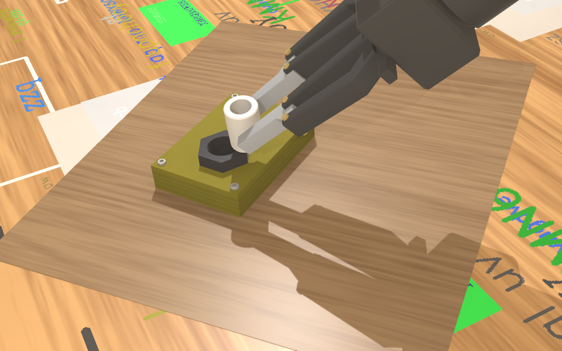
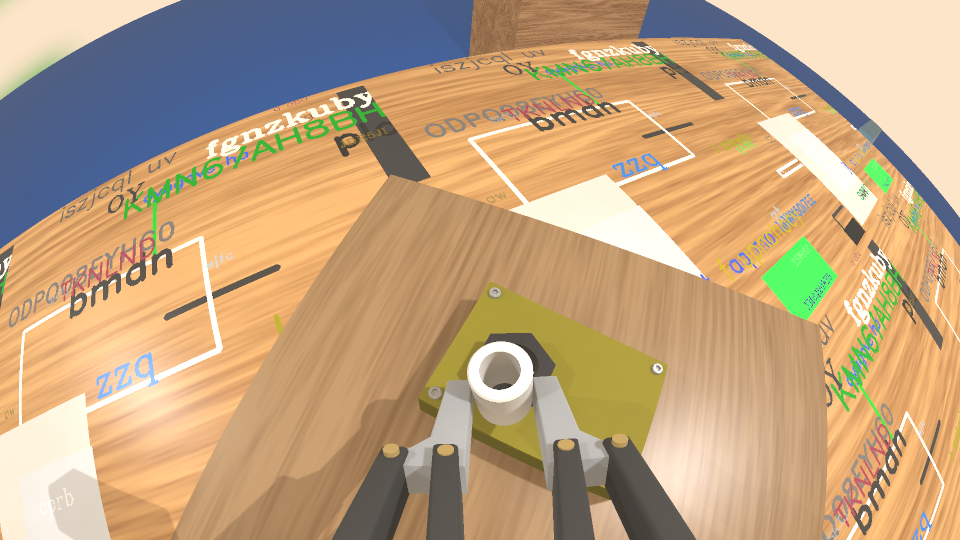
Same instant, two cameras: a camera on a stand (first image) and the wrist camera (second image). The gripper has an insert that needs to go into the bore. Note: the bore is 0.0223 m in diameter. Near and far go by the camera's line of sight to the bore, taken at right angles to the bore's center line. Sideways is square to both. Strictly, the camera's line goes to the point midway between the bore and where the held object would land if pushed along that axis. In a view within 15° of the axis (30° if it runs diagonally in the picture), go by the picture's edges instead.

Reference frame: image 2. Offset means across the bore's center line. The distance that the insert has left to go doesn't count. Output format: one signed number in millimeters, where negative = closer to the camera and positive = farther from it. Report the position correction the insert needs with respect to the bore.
18.4
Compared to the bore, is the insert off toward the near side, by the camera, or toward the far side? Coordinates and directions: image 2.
Toward the near side, 18.4 mm.
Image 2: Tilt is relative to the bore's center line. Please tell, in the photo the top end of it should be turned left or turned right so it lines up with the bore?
right
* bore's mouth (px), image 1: x=223, y=145
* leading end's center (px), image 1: x=247, y=140
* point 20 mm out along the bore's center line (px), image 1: x=219, y=121
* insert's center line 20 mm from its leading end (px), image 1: x=243, y=118
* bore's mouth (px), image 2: x=514, y=366
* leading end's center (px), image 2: x=504, y=399
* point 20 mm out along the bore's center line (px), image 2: x=522, y=347
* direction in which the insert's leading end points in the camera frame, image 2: [0.10, 0.59, 0.80]
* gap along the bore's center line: 8.3 mm
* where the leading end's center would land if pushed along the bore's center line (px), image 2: x=501, y=405
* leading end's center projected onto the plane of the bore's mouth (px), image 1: x=248, y=150
